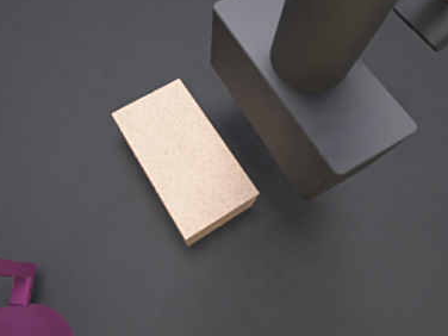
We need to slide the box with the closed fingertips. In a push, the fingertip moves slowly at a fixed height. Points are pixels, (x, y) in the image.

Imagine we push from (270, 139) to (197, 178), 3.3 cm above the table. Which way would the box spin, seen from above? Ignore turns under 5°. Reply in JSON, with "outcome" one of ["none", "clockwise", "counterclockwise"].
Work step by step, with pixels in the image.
In the image, it goes mostly left.
The center of mass is at (183, 161). Projected to the push's height, it's at (182, 156).
The push's line passes below the center of mass.
Pushing left, below the center of mass, turns it clockwise.
Answer: {"outcome": "clockwise"}
